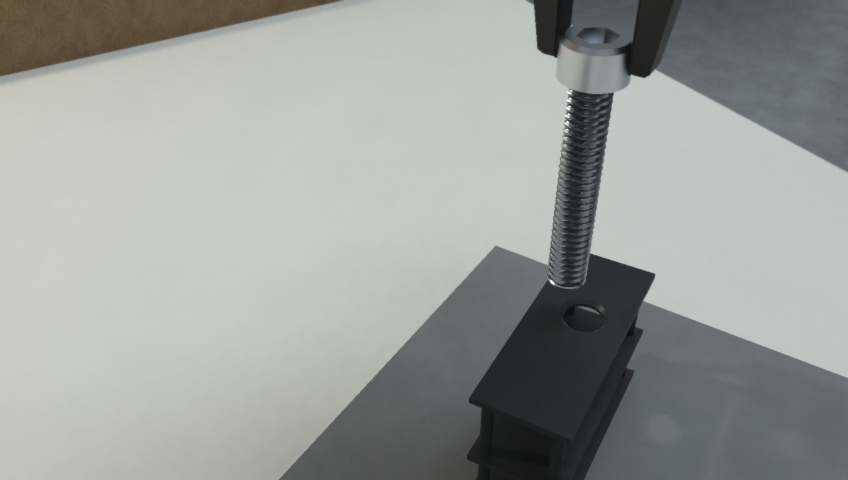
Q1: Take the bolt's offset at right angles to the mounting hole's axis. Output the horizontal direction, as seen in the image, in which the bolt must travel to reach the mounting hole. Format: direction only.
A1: right
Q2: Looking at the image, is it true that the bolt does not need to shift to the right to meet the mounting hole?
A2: No
